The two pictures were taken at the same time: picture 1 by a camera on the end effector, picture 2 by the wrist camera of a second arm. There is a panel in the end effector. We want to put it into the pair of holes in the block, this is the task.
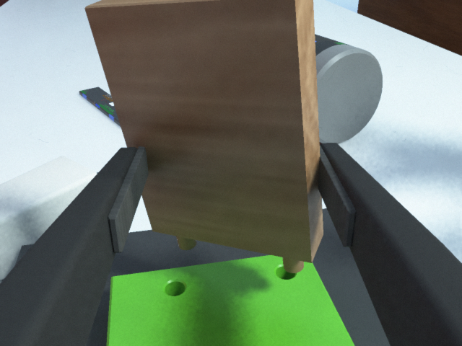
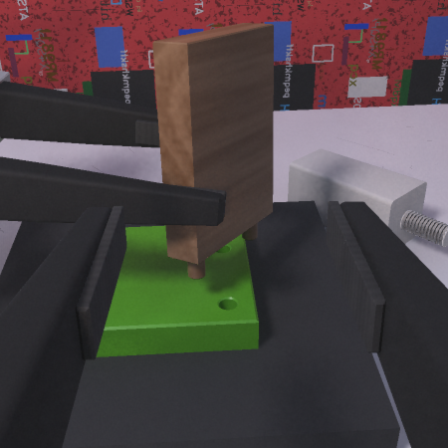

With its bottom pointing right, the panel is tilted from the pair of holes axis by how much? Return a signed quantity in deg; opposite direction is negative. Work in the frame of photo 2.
1
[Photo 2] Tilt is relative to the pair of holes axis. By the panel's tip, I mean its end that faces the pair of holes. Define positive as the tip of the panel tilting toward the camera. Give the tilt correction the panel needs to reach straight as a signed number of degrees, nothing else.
-7
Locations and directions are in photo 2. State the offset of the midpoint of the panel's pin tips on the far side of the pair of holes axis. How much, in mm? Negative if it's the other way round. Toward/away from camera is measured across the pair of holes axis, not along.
-2
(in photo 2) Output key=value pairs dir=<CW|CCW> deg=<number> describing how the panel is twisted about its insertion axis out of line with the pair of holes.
dir=CW deg=35
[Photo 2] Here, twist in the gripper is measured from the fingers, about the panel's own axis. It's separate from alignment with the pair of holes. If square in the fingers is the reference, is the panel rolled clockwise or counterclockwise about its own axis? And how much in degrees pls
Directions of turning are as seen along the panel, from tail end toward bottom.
Clockwise, 26°
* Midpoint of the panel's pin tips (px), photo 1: (238, 255)
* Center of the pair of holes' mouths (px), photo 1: (231, 279)
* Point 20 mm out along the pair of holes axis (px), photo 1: (230, 228)
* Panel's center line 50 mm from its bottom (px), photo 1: (210, 105)
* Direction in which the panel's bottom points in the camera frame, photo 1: [0.14, 0.84, 0.52]
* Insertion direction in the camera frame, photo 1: [0.02, 0.86, 0.50]
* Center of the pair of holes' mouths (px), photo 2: (224, 273)
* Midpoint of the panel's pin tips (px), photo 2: (224, 255)
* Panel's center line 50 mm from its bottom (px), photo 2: (220, 116)
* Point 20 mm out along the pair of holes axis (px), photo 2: (224, 226)
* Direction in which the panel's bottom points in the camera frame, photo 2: [0.02, 0.91, 0.42]
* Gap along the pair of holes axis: 9 mm
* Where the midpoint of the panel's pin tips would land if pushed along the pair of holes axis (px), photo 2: (225, 277)
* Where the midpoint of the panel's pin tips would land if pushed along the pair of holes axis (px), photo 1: (238, 278)
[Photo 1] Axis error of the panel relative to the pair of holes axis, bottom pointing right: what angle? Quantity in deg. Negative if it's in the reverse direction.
7
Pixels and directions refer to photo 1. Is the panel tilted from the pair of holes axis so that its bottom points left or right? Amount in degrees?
Right, 7°
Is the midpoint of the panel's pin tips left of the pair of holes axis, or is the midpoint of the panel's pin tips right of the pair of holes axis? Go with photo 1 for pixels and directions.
Right
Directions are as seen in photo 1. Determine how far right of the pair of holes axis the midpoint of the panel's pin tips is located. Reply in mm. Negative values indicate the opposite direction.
2
